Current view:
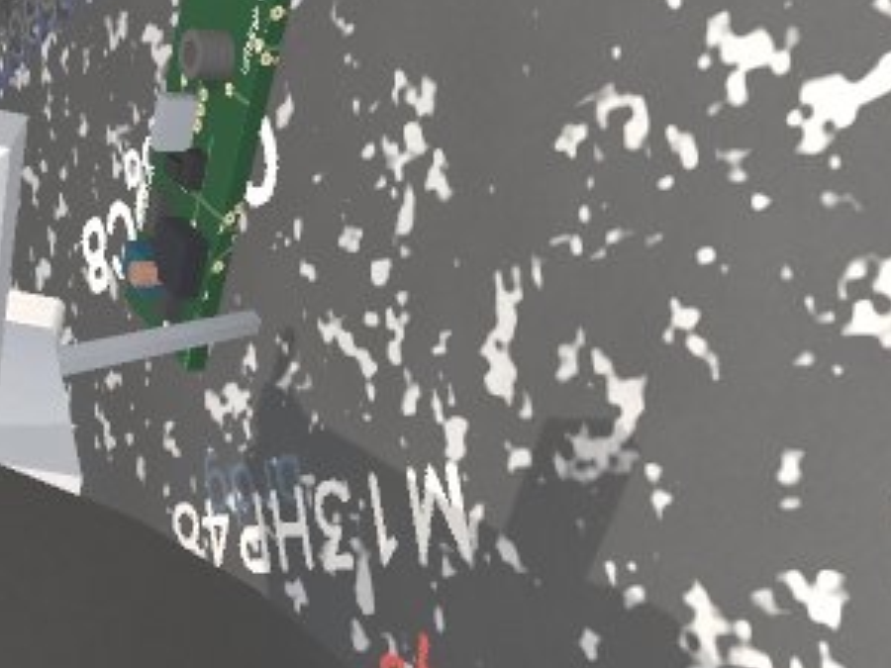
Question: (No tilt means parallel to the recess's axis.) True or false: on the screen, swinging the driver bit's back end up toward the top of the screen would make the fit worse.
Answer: False
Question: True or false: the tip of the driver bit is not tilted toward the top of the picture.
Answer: False
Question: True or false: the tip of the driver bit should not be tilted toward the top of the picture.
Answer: True
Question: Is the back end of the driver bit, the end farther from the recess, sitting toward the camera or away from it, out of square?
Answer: Toward the camera
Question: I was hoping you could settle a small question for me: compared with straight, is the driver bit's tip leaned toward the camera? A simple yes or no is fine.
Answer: No
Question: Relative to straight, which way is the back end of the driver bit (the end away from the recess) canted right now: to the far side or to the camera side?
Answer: Camera side
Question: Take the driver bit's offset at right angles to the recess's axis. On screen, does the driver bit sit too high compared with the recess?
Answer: No
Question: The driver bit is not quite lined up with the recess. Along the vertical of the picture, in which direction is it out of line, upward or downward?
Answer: Downward
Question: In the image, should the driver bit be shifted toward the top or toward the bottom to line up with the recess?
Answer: Toward the top
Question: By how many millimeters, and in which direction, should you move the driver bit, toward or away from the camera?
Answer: 18.5 mm away from the camera
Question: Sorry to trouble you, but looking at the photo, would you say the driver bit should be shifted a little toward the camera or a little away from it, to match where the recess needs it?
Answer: away
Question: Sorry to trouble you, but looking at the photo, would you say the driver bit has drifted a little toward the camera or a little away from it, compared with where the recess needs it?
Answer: toward
